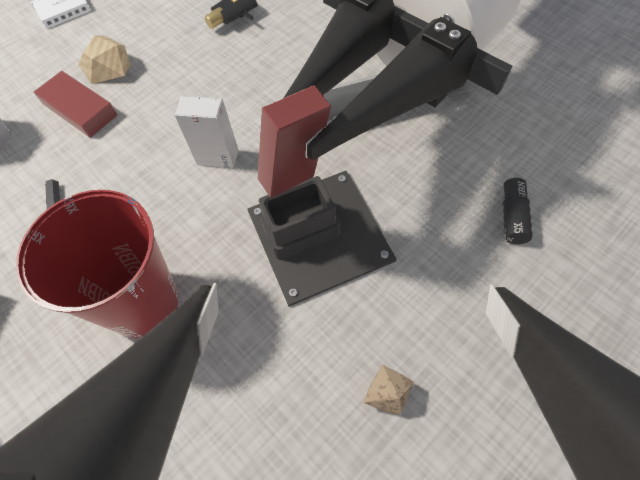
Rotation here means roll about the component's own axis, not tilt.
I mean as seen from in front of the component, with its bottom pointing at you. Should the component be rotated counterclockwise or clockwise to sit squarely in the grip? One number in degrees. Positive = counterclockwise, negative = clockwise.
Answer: -17.1
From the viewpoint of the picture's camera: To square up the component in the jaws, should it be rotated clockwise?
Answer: no
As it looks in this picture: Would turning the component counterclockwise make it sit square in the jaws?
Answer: yes
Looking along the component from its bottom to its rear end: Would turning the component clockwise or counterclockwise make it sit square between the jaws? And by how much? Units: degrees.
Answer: clockwise, 17.1°
